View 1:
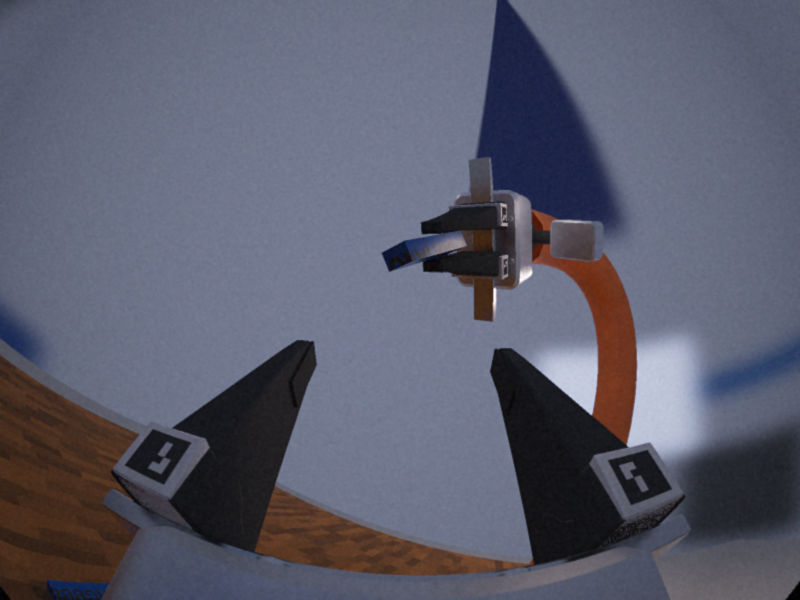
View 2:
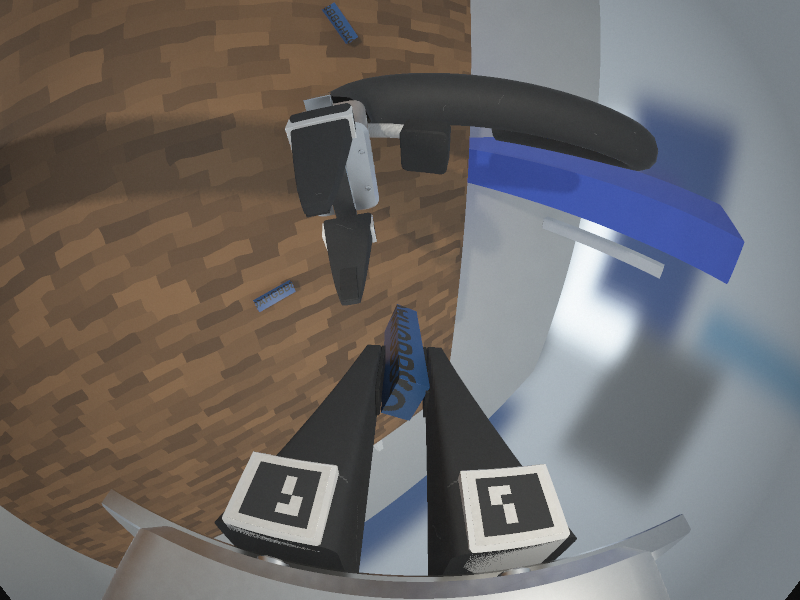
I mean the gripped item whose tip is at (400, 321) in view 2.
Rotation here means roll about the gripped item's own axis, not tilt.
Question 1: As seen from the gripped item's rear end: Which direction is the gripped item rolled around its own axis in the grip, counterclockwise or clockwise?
Clockwise
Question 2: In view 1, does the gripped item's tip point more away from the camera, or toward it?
Toward
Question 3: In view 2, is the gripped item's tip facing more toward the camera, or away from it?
Away
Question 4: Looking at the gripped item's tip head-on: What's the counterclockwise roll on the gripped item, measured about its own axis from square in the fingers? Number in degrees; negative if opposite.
21
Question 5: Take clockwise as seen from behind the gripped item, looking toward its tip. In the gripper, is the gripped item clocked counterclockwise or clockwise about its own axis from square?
Clockwise
